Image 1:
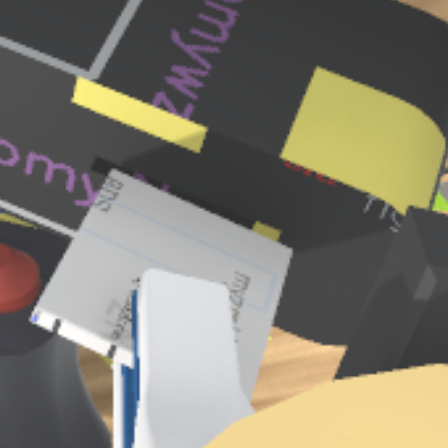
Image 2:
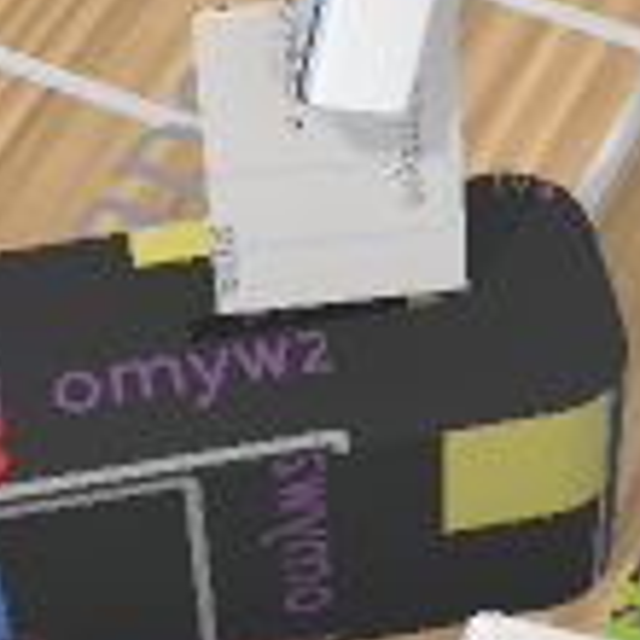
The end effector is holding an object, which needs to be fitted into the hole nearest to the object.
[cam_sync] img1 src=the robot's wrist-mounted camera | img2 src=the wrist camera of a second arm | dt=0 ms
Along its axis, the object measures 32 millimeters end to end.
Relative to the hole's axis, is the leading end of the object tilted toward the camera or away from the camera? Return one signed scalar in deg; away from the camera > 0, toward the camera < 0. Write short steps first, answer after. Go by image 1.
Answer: If it were straight, the object would be seen about 50° from end-on
It's seen about 31° from end-on
Its back end leans 50 - 31 = 19° toward the camera, so its leading end points away from the camera
=> 19
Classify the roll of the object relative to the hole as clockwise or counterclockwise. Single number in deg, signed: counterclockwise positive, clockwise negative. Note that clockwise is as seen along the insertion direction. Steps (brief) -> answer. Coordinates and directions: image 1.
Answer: Across its leading end, its midline runs from (110, 174) to (290, 255)
Matched to the hole, that would run from (108, 179) to (292, 250)
So it's rolled about 4° clockwise
=> -4
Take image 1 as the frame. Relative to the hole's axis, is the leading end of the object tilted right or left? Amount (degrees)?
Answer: left, 1°
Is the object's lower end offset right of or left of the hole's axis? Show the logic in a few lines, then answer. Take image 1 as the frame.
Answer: Leading end at (199, 214), hole at (184, 200)
Gap along the axis ≈ 1.3 mm
Pushed straight in, it lands at (202, 207)
Its miss has a component of 20.0 px right
Scale that way ≈ 8.16 px/mm
Offset = 20.0 / 8.16 = 2.5 mm
=> right
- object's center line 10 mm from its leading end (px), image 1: (182, 255)
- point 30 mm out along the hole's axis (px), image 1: (95, 392)
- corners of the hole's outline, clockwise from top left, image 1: (93, 154), (281, 231), (275, 245), (90, 169)
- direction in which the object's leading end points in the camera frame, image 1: [0.26, -0.36, 0.90]
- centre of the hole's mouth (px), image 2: (317, 310)
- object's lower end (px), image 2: (342, 297)
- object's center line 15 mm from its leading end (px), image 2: (333, 161)
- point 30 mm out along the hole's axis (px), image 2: (306, 100)
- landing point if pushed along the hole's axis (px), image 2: (342, 305)
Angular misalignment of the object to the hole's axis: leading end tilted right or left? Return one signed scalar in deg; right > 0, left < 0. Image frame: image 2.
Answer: 1
